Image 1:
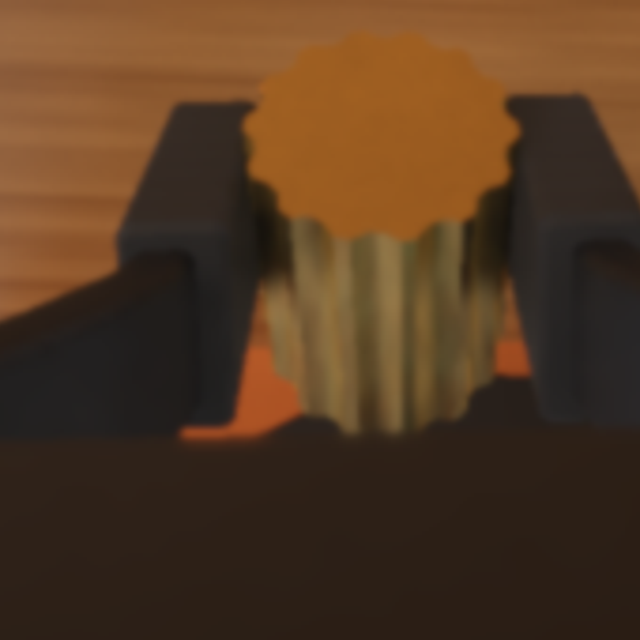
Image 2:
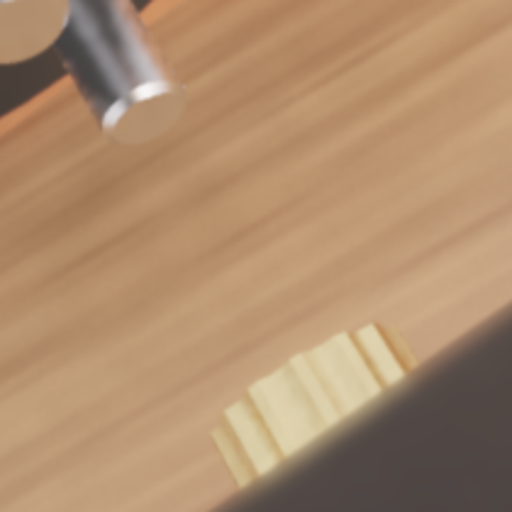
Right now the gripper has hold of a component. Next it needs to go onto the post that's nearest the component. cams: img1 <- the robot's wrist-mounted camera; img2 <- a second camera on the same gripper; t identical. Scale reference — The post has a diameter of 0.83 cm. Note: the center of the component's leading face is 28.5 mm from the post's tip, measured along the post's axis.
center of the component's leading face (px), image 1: (385, 326)
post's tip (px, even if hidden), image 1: (389, 517)
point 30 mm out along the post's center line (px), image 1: (384, 313)
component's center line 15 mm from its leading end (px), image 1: (382, 193)
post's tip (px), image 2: (148, 119)
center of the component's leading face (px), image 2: (306, 385)
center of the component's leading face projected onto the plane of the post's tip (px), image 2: (148, 119)
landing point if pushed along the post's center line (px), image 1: (389, 517)
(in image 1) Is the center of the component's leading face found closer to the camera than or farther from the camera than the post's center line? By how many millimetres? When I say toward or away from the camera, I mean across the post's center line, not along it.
0.0 mm
